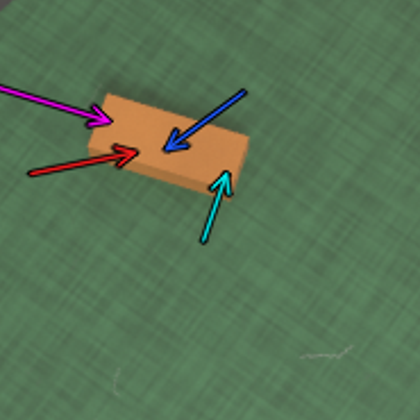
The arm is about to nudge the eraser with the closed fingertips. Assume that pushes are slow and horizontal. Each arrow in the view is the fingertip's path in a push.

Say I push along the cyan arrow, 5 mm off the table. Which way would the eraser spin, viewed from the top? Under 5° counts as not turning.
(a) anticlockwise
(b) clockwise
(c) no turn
a
